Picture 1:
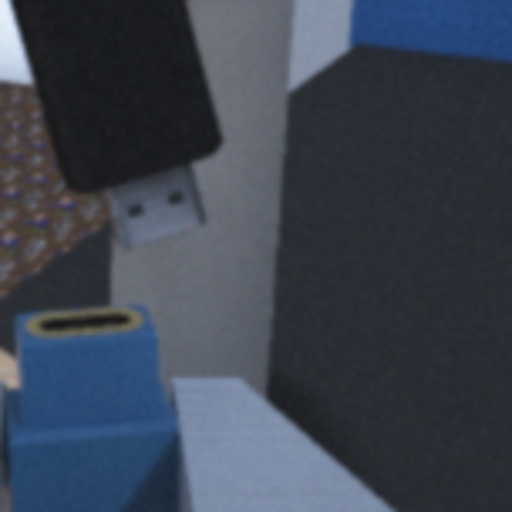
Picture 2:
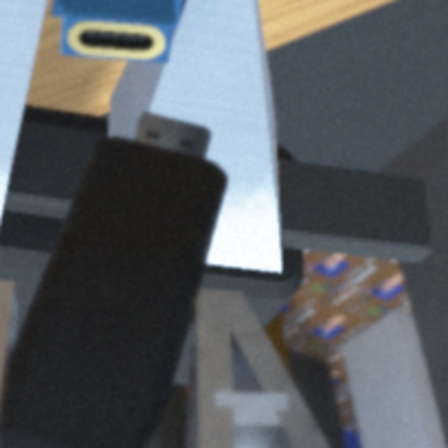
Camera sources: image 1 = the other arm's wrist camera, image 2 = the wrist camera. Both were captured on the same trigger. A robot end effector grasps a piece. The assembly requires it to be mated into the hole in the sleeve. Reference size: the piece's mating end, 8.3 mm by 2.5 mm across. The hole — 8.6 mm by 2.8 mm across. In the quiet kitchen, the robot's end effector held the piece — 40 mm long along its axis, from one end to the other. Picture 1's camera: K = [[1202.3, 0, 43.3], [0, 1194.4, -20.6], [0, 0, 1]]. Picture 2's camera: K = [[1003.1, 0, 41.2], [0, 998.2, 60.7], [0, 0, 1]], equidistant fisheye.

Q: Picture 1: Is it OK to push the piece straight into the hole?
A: Not yet. Swing the piece's rear end 13.3 degrees right and 2.8 degrees away from the camera, pivoting on its leading end. Move the piece 7.3 mm left and 2.2 mm away from the camera. Then push it straight in.

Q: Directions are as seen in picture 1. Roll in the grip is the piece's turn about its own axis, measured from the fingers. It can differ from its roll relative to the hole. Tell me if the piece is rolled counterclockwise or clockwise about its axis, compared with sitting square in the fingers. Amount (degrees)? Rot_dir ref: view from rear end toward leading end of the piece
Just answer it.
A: Clockwise, 3.0 degrees
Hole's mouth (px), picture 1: x=84, y=322
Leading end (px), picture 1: x=162, y=234
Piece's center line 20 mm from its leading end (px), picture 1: x=102, y=22
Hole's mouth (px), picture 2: x=116, y=40
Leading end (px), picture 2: x=175, y=125
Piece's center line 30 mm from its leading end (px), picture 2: x=96, y=359
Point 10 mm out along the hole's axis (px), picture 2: x=113, y=104
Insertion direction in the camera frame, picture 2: [0.08, -0.68, 0.73]
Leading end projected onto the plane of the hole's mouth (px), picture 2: x=173, y=66
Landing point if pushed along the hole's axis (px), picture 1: x=165, y=331
